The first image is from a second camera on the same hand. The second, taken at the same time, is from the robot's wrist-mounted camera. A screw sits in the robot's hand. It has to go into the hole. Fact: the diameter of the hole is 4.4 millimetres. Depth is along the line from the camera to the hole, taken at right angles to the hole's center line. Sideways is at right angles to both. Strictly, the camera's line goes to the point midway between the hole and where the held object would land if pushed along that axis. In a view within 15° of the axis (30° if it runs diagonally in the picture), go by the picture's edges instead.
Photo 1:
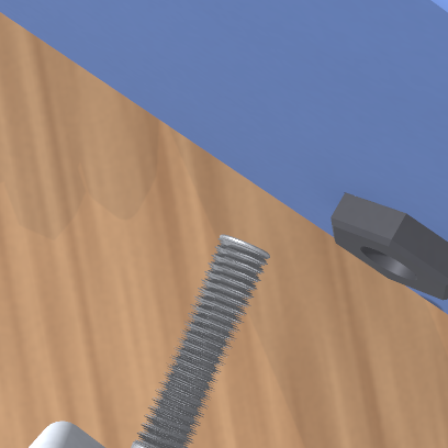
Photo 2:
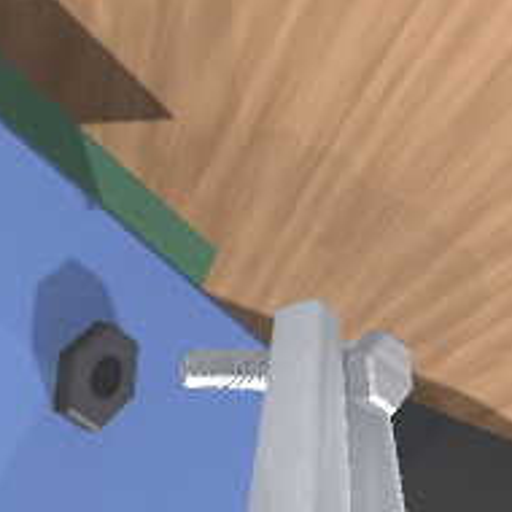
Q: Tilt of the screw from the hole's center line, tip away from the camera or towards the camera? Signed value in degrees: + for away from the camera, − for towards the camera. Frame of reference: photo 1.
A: -4

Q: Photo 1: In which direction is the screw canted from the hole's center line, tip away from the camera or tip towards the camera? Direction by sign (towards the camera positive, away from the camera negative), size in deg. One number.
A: 4

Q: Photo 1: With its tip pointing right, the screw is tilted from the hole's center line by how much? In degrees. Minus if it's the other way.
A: -8

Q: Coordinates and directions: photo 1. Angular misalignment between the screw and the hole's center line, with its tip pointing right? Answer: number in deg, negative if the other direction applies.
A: -8

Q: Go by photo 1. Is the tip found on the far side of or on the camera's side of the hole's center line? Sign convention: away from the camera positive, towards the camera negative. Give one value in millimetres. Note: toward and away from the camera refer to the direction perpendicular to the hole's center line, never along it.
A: 1.4

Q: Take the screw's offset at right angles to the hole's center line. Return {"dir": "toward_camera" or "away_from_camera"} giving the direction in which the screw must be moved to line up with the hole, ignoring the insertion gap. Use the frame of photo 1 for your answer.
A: {"dir": "toward_camera"}

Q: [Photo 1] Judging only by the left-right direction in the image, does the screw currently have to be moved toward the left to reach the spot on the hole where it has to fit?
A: No
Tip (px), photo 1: x=245, y=244
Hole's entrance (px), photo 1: x=388, y=263
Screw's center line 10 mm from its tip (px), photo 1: x=191, y=375
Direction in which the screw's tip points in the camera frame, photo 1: [0.40, -0.91, 0.14]
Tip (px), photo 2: x=193, y=368
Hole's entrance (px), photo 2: x=106, y=377
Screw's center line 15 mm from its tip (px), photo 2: x=286, y=369
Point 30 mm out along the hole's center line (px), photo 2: x=333, y=408
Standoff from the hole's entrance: 3.7 mm
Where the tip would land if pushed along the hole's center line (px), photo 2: x=170, y=365
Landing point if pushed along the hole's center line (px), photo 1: x=271, y=201

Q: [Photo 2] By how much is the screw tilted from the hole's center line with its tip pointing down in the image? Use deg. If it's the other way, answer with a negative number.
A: 3

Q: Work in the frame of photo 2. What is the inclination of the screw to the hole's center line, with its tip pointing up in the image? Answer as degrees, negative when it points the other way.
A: -3
